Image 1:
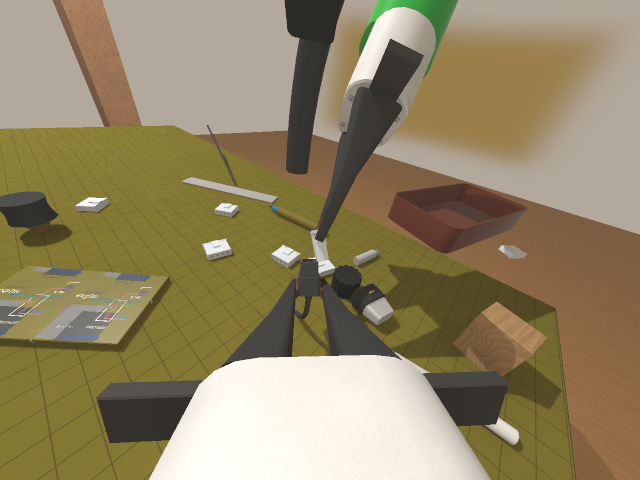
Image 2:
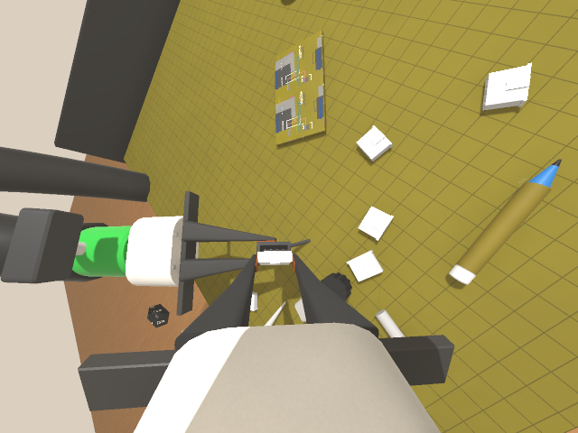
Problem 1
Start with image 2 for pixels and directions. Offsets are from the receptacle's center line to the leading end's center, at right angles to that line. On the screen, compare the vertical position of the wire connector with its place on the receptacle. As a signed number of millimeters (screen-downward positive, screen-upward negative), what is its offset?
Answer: +10.2 mm

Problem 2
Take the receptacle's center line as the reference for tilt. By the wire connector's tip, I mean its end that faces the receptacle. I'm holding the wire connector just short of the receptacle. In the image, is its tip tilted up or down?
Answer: Down

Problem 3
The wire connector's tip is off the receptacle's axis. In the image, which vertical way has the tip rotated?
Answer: Down

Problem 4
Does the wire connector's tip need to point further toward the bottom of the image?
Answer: No
